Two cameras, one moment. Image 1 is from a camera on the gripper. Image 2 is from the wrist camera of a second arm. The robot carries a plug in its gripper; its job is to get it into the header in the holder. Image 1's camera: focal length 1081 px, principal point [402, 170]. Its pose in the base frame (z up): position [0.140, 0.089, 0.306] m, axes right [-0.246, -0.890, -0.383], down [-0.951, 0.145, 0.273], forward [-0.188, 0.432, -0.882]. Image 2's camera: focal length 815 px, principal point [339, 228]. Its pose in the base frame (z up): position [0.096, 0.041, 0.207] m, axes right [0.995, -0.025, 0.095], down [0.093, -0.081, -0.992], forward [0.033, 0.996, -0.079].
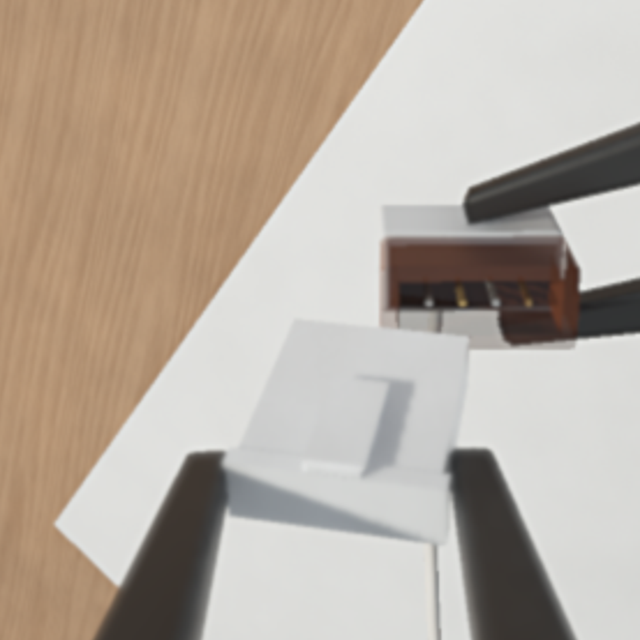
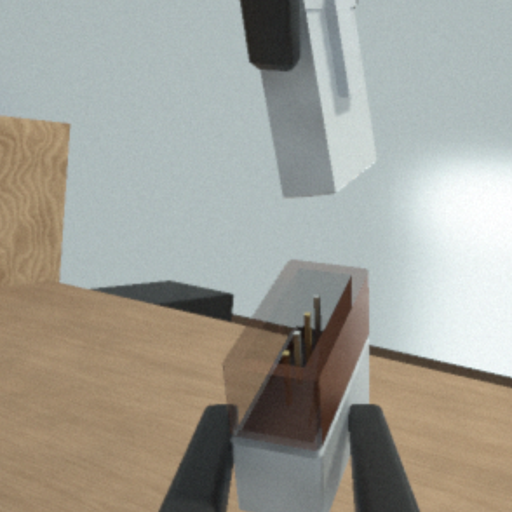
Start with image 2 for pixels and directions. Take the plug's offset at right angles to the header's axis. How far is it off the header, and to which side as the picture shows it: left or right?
4.8 mm to the right

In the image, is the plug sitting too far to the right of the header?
Yes

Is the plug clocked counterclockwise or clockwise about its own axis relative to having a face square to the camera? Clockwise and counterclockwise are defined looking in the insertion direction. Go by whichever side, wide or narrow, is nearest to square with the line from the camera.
clockwise

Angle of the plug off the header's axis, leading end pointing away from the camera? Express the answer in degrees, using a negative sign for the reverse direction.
-15

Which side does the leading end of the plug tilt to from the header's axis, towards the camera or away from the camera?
towards

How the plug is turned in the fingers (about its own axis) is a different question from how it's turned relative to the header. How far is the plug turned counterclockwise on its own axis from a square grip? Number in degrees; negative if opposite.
1

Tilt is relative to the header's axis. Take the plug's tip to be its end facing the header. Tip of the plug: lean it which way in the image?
Left

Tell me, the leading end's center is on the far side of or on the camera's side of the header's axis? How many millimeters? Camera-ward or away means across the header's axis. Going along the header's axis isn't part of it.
11.7 mm to the far side

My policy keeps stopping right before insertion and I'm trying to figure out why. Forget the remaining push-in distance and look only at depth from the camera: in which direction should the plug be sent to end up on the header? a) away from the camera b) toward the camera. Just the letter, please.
b

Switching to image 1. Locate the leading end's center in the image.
[381, 349]

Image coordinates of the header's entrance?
[480, 308]

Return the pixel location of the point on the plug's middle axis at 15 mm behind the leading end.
[353, 442]

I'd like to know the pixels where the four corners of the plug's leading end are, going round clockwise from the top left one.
[295, 316], [469, 335], [468, 382], [298, 363]

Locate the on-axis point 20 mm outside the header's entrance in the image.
[500, 387]

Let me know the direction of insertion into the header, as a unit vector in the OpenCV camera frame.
[-0.04, -0.30, 0.95]

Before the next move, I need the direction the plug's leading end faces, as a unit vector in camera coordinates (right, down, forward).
[0.17, -0.48, 0.86]

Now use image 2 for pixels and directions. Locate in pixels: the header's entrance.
[301, 313]

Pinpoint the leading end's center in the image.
[333, 179]

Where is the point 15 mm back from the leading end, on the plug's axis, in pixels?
[314, 63]

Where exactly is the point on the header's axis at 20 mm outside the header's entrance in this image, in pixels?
[293, 166]

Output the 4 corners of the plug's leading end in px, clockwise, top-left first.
[283, 199], [332, 167], [377, 162], [336, 194]

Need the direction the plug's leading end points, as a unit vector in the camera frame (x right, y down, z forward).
[0.16, 0.96, 0.23]

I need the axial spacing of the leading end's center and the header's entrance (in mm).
12.8

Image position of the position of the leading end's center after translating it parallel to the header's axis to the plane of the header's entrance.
[336, 263]

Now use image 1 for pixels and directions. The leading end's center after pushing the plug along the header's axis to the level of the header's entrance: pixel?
[379, 302]

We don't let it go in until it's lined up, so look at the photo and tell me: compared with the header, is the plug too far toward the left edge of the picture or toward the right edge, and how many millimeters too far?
Toward the left edge, 12.3 mm

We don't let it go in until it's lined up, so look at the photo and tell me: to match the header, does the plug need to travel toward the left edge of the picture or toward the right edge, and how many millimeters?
Toward the right edge, 12.3 mm

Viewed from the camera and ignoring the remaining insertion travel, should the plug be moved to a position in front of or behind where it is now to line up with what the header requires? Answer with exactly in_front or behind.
behind
